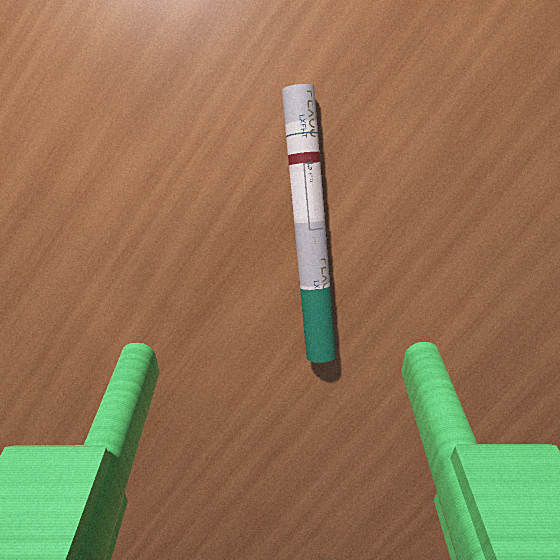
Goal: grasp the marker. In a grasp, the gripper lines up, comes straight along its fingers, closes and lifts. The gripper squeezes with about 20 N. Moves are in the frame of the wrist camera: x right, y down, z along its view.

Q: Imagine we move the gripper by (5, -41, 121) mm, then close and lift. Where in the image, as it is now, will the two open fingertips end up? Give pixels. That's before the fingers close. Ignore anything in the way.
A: (231, 239) and (346, 238)

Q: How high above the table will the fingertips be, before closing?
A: 8 mm

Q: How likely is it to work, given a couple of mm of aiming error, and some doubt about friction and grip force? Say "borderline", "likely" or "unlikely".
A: likely
